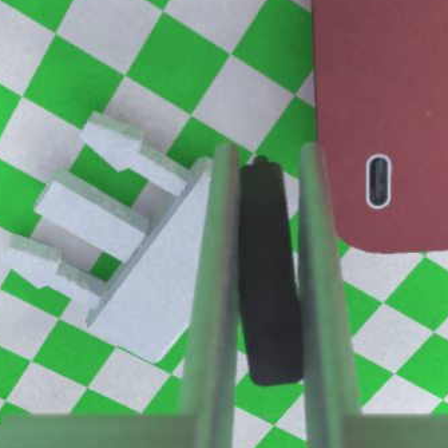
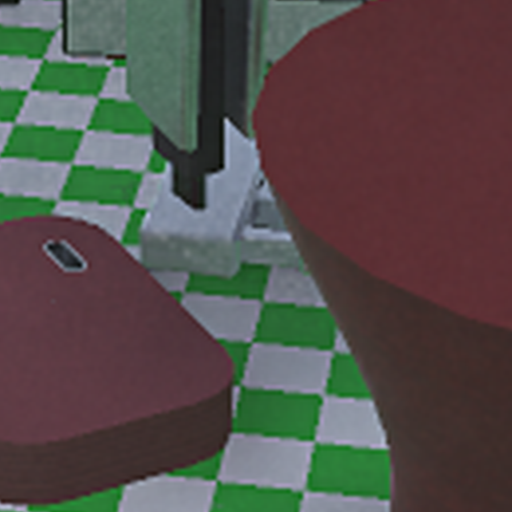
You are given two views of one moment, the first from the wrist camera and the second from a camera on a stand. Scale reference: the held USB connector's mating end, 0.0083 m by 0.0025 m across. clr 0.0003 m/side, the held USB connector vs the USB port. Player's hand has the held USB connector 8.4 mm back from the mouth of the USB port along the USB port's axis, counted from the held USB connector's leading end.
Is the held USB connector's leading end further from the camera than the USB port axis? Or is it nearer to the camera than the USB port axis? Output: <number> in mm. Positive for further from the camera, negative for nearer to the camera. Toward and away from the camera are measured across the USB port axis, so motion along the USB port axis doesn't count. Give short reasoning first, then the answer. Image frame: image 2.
Image 2: leading end at (189, 200), USB port at (65, 256)
Image 1: leading end at (262, 179), USB port at (378, 181)
Let g be the gap along the axis, d the offset away from image 2's camera, and s the offset to the right in image 2
s ≈ 18.8 mm
In image 2 it looks 8.7 mm out along the axis: 0.86 g + 0.51 d - 0.01 s = 8.7
In image 1 it looks -16.4 mm across the axis (right is positive): -0.66 d - 0.75 s = -16.4
Solving: g = 8.3 mm, d = 3.5 mm
=> 3.5
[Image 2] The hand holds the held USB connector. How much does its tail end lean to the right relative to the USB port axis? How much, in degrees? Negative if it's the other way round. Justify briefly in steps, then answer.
Leading end at (189, 200)
10 mm back along its center line: (188, 141)
If it were straight, that would be at (190, 141)
The difference has a component of 2.7 px to the left
At about 6.63 px/mm, that's 2.7 / 6.63 = 0.4 mm
Its tail end leans asin(0.4 / 10) = 2° that way, so its leading end points to the right
=> -2
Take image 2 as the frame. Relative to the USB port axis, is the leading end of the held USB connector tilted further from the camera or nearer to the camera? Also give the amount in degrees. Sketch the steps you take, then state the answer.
If it were straight, the held USB connector would be seen about 61° from end-on
It's seen about 61° from end-on
Its tail end leans 61 - 61 = 0°
=> 0 degrees
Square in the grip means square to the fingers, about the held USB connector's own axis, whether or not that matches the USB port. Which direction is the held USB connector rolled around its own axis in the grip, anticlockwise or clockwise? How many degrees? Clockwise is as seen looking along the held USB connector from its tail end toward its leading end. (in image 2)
6 degrees anticlockwise
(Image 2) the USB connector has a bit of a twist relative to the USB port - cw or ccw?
ccw
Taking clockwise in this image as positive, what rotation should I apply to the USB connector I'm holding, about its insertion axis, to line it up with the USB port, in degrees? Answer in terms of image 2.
+3°
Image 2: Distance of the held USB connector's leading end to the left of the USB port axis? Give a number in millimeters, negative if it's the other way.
-18.8
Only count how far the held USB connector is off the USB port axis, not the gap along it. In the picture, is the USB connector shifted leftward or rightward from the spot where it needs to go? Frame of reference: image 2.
It's shifted rightward.
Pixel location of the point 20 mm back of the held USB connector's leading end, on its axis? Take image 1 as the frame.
(267, 250)
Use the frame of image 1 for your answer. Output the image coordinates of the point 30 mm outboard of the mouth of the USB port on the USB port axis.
(406, 284)
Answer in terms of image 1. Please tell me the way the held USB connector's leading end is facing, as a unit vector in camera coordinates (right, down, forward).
[-0.03, -0.51, 0.86]
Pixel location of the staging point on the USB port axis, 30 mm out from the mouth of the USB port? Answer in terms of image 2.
(65, 79)
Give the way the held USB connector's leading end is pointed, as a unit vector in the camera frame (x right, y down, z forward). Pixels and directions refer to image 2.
[-0.01, 0.81, 0.58]
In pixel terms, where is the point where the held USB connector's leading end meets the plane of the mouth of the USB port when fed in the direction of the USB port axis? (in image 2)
(187, 247)
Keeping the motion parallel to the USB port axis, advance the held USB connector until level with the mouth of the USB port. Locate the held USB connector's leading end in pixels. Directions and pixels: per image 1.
(263, 156)
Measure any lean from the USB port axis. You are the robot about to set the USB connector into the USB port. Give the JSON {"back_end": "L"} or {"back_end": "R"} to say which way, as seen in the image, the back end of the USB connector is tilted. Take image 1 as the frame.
{"back_end": "R"}
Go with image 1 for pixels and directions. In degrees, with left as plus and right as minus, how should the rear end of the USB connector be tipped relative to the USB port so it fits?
+2°
